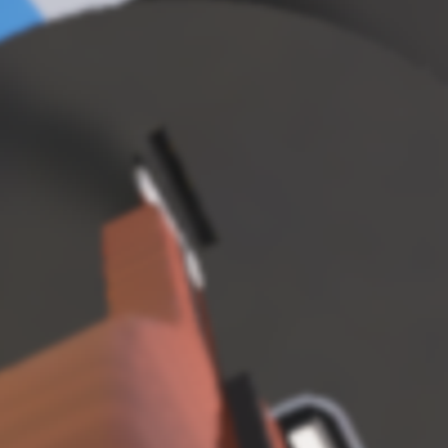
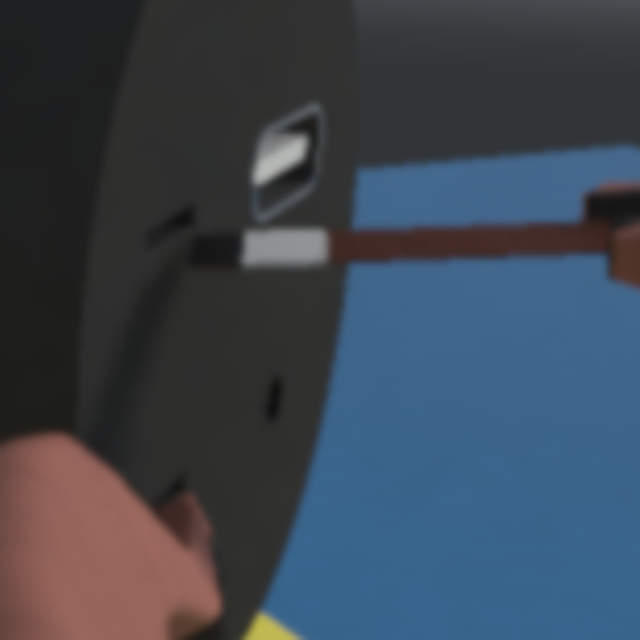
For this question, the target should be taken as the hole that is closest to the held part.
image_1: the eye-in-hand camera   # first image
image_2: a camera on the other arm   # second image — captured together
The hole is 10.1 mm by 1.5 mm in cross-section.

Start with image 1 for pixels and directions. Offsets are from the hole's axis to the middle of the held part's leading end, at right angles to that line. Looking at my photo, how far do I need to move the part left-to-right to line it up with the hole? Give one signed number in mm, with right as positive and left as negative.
+1.1 mm
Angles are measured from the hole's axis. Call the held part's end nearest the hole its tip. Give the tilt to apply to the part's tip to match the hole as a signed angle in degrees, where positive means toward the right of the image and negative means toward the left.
+12°
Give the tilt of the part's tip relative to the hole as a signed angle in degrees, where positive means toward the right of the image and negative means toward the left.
-12°
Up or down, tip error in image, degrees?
Up 13°
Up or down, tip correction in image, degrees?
Down 13°
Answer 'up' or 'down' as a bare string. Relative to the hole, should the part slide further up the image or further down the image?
up
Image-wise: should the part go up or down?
Up
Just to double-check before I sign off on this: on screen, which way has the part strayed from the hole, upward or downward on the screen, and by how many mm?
Downward, 1.1 mm
